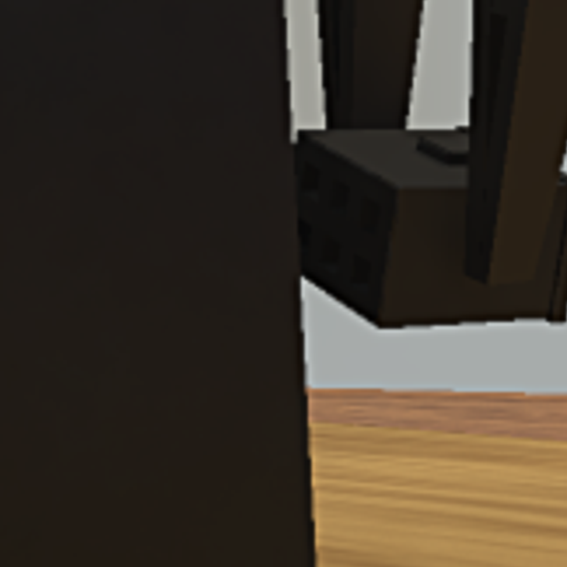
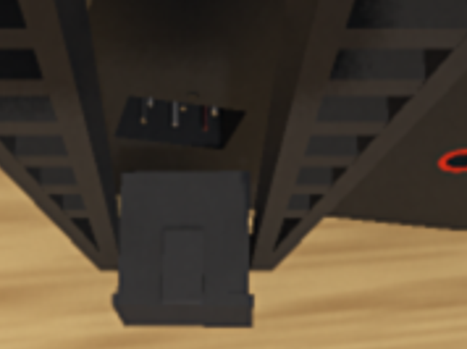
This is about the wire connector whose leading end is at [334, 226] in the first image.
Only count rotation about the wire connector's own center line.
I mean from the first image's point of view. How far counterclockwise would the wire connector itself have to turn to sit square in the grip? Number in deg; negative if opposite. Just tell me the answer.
4
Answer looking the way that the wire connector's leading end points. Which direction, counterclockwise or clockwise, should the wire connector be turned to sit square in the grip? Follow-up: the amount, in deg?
Clockwise, 4°
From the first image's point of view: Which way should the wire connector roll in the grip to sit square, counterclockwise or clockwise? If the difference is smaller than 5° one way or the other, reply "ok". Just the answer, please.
ok
